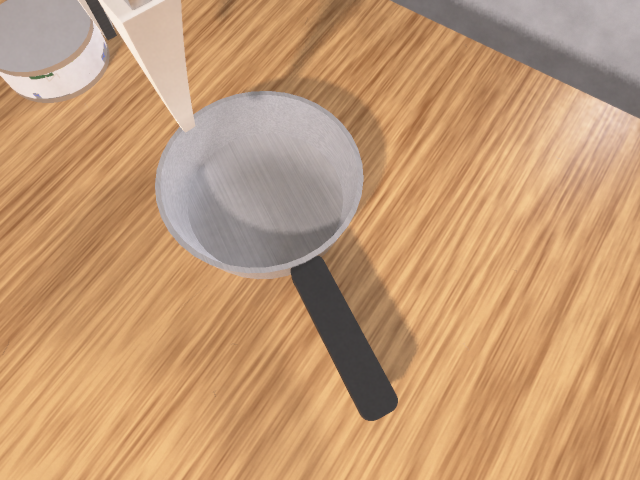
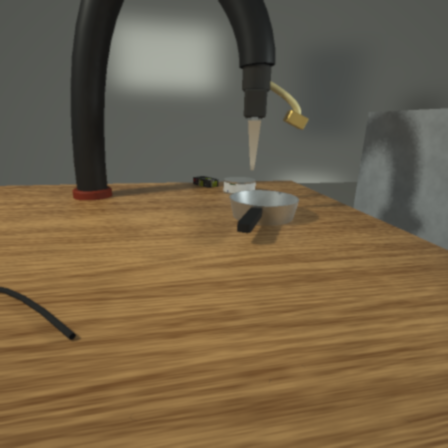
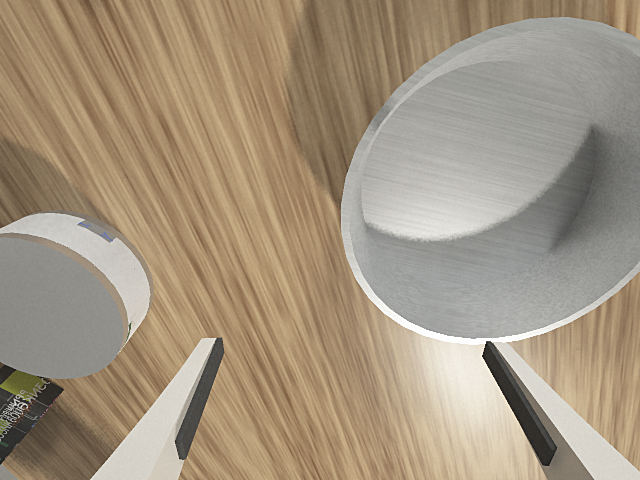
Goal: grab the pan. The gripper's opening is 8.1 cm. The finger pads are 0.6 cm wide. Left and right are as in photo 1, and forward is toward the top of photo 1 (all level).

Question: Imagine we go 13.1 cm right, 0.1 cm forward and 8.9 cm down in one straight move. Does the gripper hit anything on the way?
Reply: Yes.
